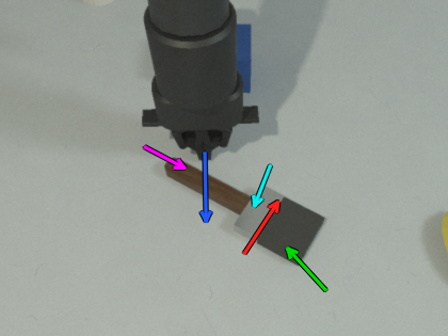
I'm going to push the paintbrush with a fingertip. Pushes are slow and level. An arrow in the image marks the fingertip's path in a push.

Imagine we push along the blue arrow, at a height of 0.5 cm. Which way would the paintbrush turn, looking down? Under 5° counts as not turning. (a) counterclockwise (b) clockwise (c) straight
a
